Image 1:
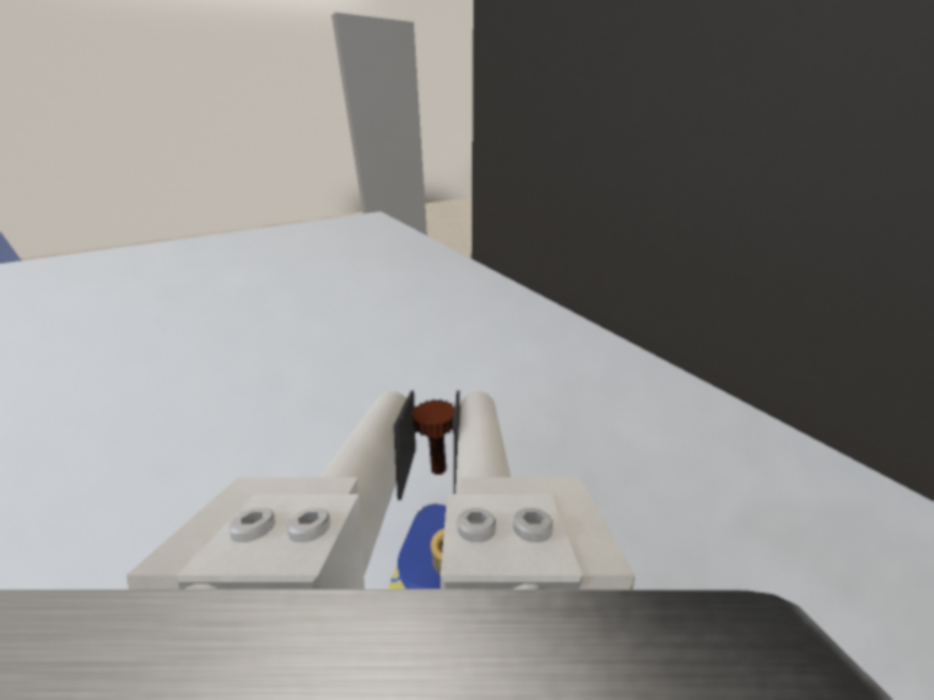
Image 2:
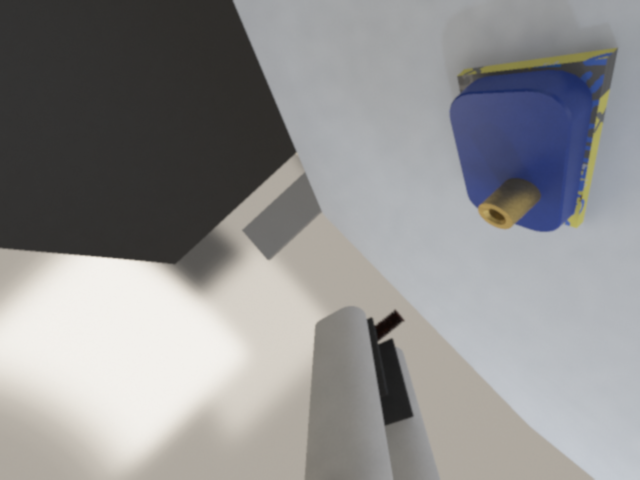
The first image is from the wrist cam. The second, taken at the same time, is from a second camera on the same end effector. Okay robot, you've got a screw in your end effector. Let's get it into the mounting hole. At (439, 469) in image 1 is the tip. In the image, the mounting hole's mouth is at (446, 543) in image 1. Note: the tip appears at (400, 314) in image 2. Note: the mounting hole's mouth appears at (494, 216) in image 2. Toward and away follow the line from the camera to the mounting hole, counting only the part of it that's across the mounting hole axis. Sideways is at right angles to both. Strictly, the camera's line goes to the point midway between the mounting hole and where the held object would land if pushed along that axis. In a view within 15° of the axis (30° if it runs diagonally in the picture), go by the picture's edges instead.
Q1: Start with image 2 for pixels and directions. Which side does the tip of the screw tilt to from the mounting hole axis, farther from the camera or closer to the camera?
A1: Closer
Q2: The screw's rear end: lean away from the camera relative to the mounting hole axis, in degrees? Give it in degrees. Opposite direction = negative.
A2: 7
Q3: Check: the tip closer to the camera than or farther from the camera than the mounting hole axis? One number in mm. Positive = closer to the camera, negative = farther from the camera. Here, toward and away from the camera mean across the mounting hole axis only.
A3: 1.1
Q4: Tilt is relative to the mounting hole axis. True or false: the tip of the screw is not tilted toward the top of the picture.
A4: True
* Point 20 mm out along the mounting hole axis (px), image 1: (445, 519)
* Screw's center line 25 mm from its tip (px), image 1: (434, 412)
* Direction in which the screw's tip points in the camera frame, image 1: [0.03, 0.90, 0.44]
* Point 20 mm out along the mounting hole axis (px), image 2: (458, 250)
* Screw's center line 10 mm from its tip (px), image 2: (380, 330)
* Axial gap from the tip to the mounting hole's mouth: 55.5 mm
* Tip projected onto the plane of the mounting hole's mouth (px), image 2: (500, 219)
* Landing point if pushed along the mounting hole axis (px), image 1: (444, 549)
